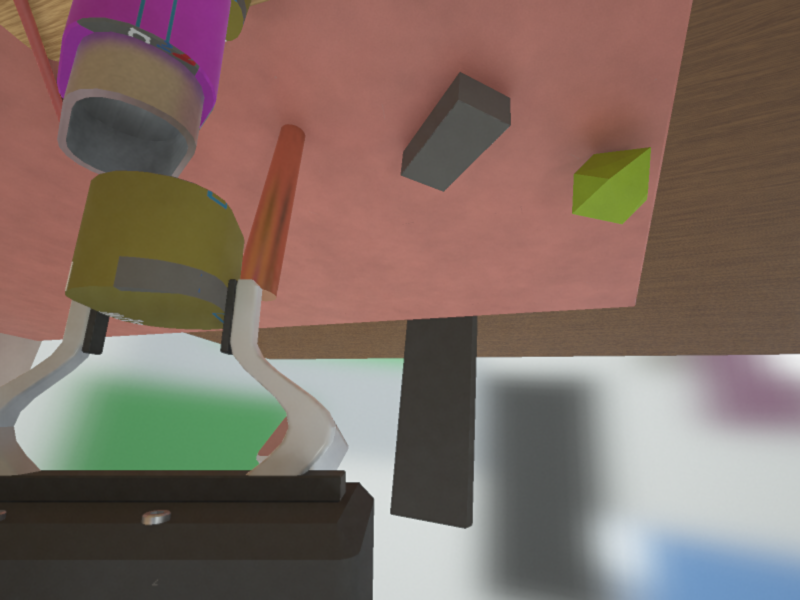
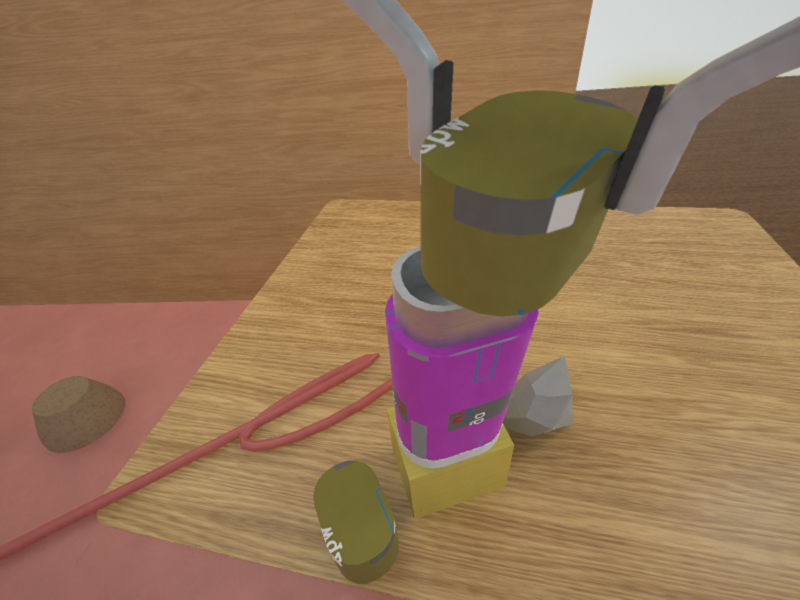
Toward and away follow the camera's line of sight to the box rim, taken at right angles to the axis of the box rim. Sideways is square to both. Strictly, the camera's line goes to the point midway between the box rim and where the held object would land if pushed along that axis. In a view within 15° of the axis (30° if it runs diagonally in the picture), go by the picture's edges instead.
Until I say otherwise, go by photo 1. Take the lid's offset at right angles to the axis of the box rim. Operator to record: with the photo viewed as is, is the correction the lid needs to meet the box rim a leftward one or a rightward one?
Leftward
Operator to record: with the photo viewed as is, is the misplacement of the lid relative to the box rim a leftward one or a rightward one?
Rightward
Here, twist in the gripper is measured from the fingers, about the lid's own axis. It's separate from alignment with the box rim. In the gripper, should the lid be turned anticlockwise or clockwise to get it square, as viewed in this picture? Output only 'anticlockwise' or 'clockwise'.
anticlockwise
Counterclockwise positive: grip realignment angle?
+11°
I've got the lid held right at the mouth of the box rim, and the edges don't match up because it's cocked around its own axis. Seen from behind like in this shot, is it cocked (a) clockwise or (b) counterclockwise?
b
